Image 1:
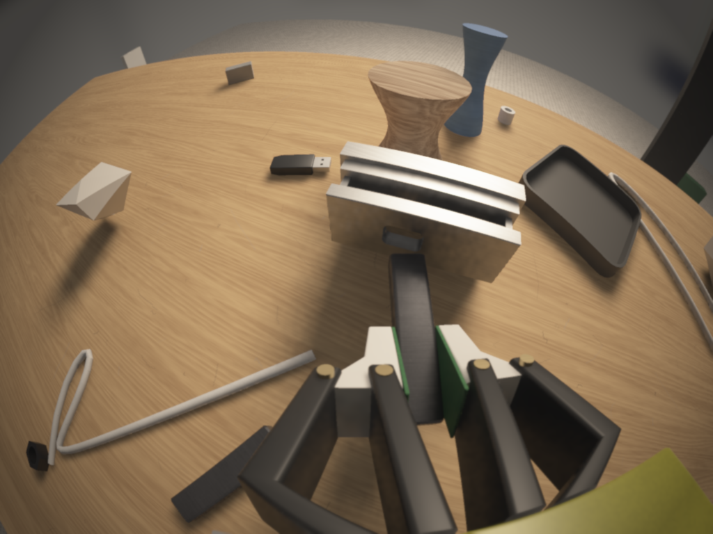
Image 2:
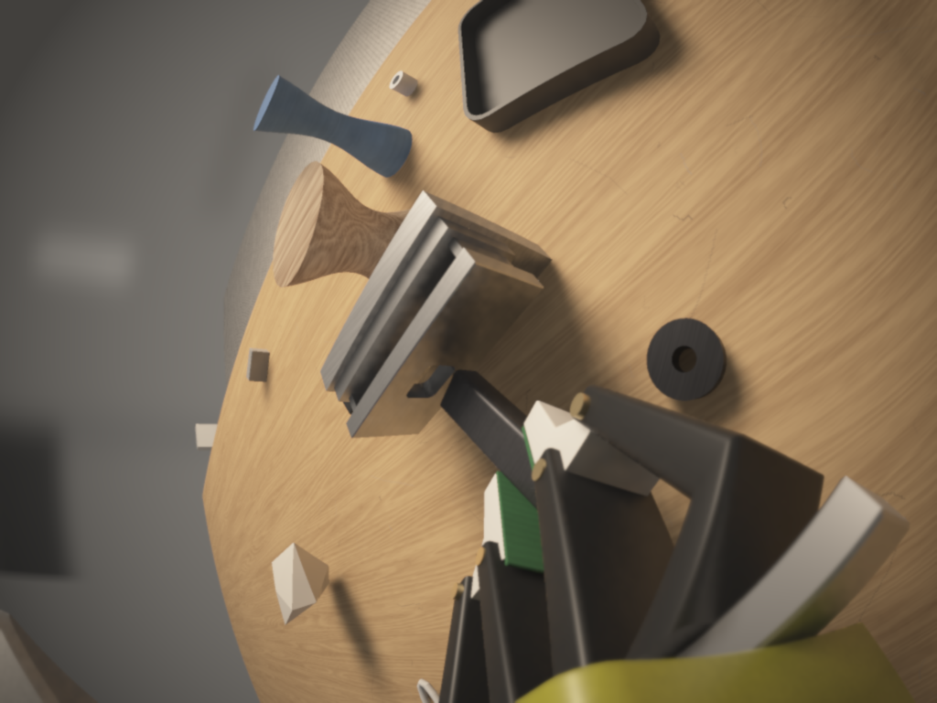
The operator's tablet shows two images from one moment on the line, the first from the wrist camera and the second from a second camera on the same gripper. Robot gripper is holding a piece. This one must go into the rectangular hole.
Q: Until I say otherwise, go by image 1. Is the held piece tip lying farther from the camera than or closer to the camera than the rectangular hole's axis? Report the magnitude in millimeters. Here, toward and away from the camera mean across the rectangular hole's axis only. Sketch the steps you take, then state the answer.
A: Image 1: leading end at (405, 259), rectangular hole at (402, 238)
Image 2: leading end at (457, 387), rectangular hole at (430, 382)
Let g be the gap along the axis, d the offset away from image 1's camera, and s the offset to the right in image 1
s ≈ 3.7 mm
In image 1 it looks 7.9 mm out along the axis: 0.79 g + 0.61 d - 0.01 s = 7.9
In image 2 it looks 7.1 mm across the axis (right is positive): 0.65 d + 0.76 s = 7.1
Solving: g = 5.0 mm, d = 6.6 mm
Final answer: Farther, 6.6 mm
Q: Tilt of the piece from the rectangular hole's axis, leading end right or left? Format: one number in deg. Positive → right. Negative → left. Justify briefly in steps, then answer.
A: Leading end at (405, 259)
50 mm back along its center line: (417, 380)
If it were straight, that would be at (372, 376)
The difference has a component of 43.5 px right
At about 2.89 px/mm, that's 43.5 / 2.89 = 15.1 mm
Its back end leans asin(15.1 / 50) = 18° that way, so its leading end points left
Final answer: -18
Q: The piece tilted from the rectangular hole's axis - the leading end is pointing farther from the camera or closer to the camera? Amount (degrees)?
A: Farther, 3 degrees
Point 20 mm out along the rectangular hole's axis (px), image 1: (390, 280)
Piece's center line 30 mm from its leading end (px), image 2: (516, 445)
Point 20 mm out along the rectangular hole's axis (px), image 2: (457, 433)
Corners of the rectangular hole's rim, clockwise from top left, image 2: (428, 364), (458, 366), (432, 398), (403, 398)
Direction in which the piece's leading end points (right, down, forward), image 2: [-0.56, -0.48, 0.67]
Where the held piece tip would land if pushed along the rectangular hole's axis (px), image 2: (451, 376)
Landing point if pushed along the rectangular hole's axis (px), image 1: (408, 250)
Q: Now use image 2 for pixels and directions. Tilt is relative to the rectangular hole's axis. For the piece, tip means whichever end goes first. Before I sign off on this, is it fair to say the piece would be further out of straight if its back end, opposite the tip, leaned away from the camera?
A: No
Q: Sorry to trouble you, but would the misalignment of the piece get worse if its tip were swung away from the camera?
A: Yes
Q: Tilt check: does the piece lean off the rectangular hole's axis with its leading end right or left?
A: Left
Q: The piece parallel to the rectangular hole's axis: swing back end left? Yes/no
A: Yes
